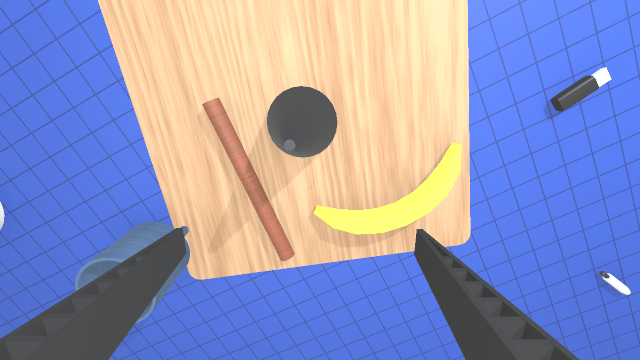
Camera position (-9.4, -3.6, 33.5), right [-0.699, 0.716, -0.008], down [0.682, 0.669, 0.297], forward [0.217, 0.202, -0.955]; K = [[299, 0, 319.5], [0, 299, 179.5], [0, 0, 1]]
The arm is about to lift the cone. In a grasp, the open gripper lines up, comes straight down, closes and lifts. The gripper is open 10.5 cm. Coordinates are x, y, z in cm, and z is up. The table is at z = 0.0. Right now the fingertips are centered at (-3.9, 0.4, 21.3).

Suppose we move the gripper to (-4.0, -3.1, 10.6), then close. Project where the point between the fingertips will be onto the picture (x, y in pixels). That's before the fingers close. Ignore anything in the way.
(277, 143)

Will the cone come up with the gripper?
Yes

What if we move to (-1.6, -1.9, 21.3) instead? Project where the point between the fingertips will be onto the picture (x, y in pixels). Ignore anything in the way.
(228, 242)

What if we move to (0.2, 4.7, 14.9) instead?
(310, 269)

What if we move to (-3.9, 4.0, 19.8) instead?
(352, 270)

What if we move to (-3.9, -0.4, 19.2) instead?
(291, 210)

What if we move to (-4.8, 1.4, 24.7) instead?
(331, 290)

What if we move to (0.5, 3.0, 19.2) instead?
(282, 300)

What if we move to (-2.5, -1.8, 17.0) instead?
(262, 196)
